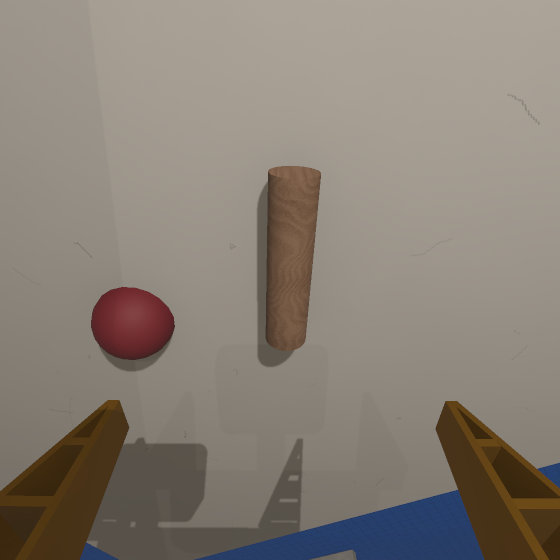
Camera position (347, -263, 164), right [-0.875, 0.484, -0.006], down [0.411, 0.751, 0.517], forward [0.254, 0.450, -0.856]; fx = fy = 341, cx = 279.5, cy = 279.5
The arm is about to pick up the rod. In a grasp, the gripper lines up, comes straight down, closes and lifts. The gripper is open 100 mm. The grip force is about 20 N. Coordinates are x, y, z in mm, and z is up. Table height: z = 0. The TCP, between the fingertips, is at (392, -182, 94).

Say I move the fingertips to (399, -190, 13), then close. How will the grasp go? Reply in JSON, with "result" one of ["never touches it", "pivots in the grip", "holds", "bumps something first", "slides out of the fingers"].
{"result": "holds"}

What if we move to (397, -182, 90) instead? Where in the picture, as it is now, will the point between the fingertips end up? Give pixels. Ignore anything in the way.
(267, 411)

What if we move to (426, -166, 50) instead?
(234, 377)

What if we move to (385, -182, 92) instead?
(299, 405)

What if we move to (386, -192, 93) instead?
(282, 387)
